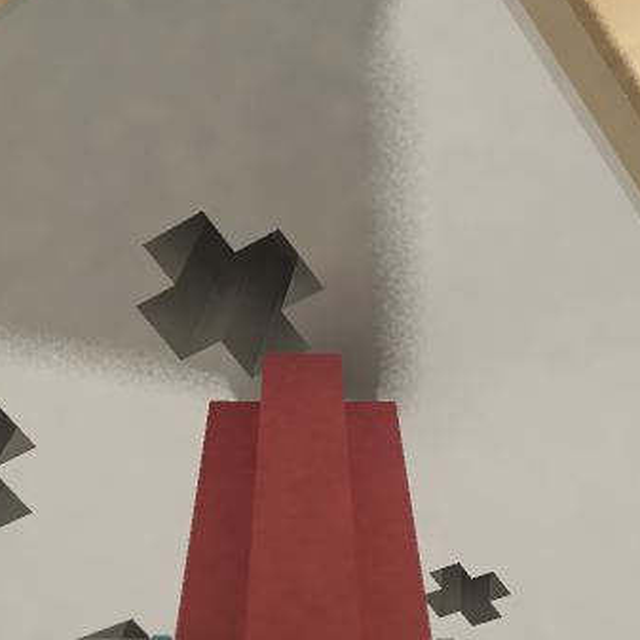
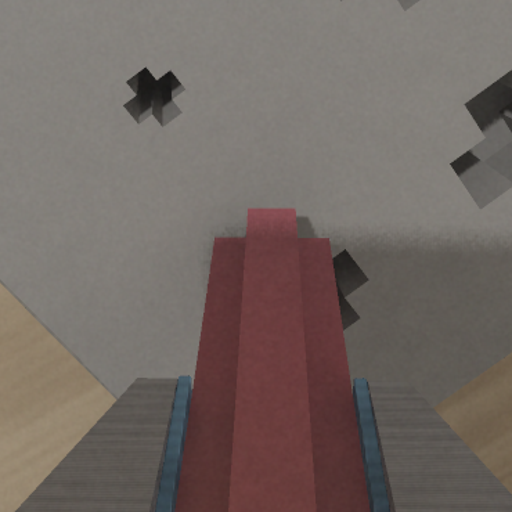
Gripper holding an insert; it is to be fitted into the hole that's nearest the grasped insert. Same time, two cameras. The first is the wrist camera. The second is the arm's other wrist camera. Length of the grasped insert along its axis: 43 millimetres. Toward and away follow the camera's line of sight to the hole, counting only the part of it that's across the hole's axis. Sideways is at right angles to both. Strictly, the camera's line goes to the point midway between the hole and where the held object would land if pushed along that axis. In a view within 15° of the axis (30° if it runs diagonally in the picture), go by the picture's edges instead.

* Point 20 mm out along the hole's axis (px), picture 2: (354, 389)
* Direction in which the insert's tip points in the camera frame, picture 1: [0.03, -0.36, 0.93]
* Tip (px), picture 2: (271, 257)
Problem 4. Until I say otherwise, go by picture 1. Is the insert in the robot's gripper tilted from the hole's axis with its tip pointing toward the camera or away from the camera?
Away
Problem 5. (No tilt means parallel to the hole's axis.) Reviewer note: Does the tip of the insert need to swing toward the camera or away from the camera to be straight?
The tip needs to swing 9° toward the camera.
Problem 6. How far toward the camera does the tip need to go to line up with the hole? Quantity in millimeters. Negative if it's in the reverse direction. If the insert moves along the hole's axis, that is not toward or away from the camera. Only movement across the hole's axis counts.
+7.0
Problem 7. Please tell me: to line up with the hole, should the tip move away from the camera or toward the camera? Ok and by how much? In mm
7.0 mm toward
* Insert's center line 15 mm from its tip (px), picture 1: (302, 560)
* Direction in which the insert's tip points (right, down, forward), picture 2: [0.03, -0.36, 0.93]
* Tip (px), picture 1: (302, 433)
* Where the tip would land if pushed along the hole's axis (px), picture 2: (265, 240)
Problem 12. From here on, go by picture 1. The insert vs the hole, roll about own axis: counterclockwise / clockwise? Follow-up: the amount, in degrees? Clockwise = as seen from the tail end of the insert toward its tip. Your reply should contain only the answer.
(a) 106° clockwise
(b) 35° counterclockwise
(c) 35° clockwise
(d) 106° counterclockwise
c
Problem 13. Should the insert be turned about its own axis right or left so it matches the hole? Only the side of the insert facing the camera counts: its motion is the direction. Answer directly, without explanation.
Left
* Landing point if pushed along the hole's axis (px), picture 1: (311, 395)
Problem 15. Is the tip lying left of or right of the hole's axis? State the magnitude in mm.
9.2 mm right
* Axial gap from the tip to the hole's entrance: 4.9 mm
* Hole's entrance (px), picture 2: (314, 295)
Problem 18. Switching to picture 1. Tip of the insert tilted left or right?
Left
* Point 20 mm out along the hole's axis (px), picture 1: (159, 463)
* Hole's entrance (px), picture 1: (227, 297)
